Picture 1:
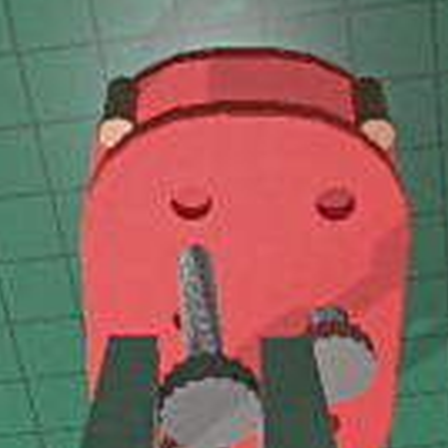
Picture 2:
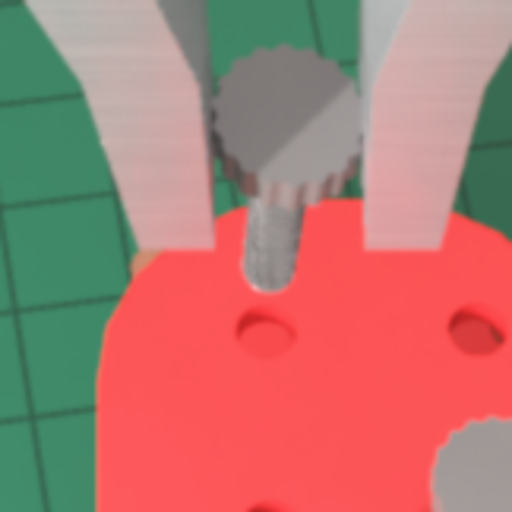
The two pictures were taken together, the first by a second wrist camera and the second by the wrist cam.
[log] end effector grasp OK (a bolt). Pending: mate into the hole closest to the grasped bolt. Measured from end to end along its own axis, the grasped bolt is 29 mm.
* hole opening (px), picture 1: (191, 203)
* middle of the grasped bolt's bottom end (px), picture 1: (194, 257)
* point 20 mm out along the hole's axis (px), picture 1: (189, 286)
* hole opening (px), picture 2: (266, 331)
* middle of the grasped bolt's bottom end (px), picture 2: (268, 269)
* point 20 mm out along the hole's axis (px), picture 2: (260, 227)
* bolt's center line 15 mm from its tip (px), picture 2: (278, 195)
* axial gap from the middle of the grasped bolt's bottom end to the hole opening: 13.0 mm
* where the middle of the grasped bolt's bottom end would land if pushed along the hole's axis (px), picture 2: (272, 334)
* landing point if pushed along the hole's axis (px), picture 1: (195, 205)
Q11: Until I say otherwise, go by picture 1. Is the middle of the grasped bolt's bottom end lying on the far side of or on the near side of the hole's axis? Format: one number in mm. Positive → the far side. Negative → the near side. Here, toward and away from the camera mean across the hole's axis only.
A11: +0.3
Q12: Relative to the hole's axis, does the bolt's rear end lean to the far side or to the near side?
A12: far side
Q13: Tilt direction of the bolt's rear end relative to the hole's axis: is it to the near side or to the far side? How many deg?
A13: 4° to the far side
